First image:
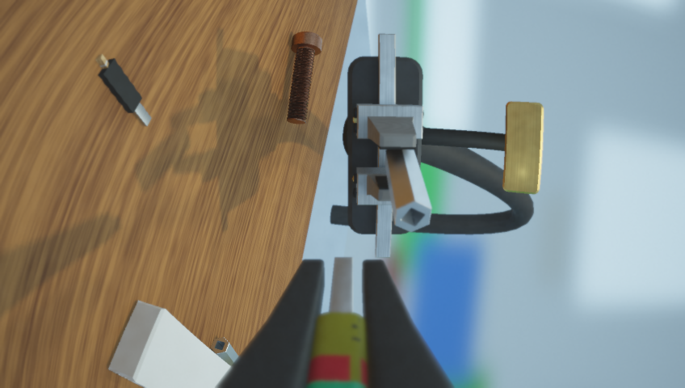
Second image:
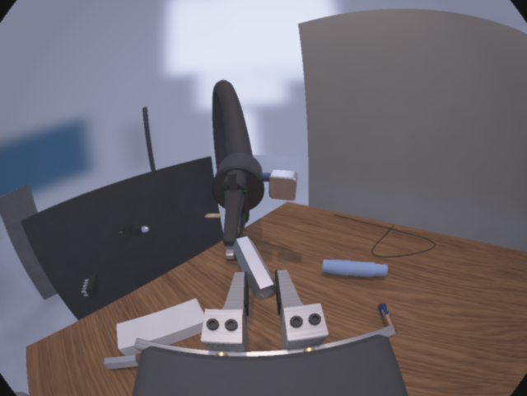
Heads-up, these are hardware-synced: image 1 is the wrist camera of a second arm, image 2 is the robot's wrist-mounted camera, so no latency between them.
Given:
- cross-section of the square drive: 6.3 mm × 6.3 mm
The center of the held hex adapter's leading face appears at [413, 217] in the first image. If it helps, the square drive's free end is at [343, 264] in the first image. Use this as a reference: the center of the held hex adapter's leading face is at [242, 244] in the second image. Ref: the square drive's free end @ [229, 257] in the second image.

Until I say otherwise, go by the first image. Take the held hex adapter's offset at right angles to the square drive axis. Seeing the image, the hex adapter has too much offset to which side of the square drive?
The right

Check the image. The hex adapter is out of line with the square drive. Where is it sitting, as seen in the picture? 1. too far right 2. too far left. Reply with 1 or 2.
1

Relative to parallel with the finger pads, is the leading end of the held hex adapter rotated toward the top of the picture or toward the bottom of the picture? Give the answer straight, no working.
Down

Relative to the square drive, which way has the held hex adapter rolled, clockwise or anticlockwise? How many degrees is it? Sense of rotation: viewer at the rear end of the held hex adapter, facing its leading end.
Anticlockwise, 29.1°

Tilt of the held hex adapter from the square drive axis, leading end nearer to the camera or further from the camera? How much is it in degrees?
Further, 19.3°

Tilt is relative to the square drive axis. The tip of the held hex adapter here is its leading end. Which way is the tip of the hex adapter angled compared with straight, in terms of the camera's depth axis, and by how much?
Away from the camera, 19.3°

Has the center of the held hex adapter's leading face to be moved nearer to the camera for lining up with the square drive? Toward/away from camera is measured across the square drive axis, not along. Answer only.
No

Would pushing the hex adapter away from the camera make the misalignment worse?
No
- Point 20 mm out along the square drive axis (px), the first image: [344, 240]
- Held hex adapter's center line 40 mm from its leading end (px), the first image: [400, 160]
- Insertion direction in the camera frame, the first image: [-0.03, 0.28, -0.96]
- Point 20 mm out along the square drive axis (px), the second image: [228, 276]
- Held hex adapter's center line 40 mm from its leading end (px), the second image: [264, 288]
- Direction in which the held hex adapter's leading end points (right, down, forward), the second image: [-0.39, -0.46, 0.80]
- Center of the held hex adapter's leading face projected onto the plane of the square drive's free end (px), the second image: [242, 233]
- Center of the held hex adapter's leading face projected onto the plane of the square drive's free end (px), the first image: [418, 229]
